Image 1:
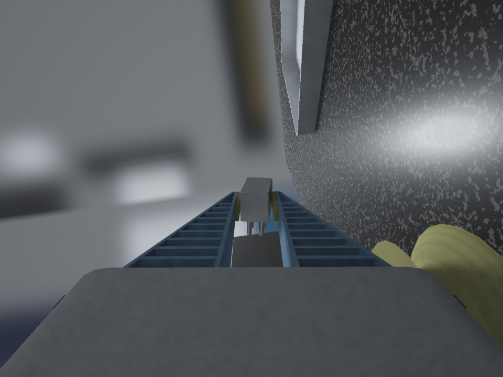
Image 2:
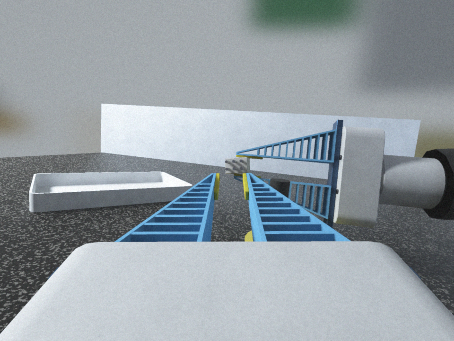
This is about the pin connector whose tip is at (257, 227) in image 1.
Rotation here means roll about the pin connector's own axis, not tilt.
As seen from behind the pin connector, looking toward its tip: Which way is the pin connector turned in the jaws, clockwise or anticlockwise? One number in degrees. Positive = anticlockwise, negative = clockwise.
-8
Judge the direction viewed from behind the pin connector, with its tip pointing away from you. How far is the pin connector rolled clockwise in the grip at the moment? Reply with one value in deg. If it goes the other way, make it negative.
8
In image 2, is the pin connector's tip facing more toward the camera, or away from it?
toward
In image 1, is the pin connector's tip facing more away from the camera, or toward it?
away
